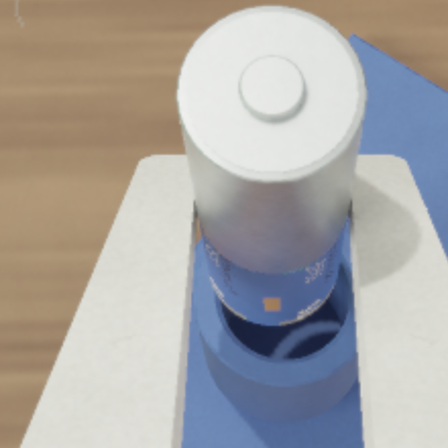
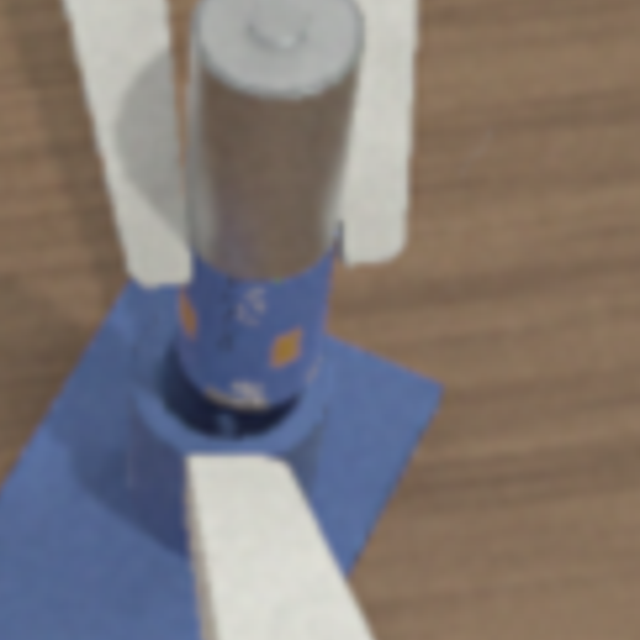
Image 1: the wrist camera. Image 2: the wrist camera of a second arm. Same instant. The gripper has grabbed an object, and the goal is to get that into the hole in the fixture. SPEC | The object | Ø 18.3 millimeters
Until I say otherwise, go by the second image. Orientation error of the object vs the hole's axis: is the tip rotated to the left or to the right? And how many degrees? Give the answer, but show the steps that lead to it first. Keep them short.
Tip at (249, 347)
50 mm back along its center line: (270, 113)
If it were straight, that would be at (272, 121)
The difference has a component of 2.4 px to the left
At about 9.12 px/mm, that's 2.4 / 9.12 = 0.3 mm
Its upper end leans asin(0.3 / 50) = 0° that way
Answer: 0°
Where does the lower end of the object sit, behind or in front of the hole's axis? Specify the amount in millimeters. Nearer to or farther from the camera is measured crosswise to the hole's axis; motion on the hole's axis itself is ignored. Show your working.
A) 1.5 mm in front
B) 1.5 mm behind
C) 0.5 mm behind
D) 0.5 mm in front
The second image: tip at (249, 347), hole at (230, 375)
The first image: tip at (273, 261), hole at (285, 293)
Let g be the gap along the axis, d the offset away from the second image's camera, and s the offset to the right in the second image
s ≈ 2.1 mm
In the second image it looks 3.8 mm out along the axis: 0.5 g + 0.87 d - 0.01 s = 3.8
In the first image it looks 4.4 mm out along the axis: 0.25 g - 0.95 d + 0.2 s = 4.4
Solving: g = 10.2 mm, d = -1.5 mm
Answer: A
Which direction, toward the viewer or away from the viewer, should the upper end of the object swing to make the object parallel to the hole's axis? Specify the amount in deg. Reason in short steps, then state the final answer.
If it were straight, the object would be seen about 30° from end-on
It's seen about 32° from end-on
Its upper end leans 32 - 30 = 2° away from the viewer, so its tip points toward the viewer
Answer: toward, 2°
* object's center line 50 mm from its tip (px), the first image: (272, 142)
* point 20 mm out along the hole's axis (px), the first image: (286, 255)
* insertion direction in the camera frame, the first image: [0.00, 0.39, 0.92]
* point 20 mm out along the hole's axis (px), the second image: (237, 297)
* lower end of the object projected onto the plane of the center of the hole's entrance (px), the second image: (245, 386)
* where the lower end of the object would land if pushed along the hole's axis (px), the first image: (273, 280)
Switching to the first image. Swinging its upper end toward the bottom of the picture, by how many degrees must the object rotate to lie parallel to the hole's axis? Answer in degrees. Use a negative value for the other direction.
-1
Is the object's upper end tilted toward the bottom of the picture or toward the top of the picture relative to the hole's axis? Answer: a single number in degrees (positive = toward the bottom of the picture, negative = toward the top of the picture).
1
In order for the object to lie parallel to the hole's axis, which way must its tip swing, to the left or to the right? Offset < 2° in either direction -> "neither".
neither
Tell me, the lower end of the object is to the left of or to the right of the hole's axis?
left
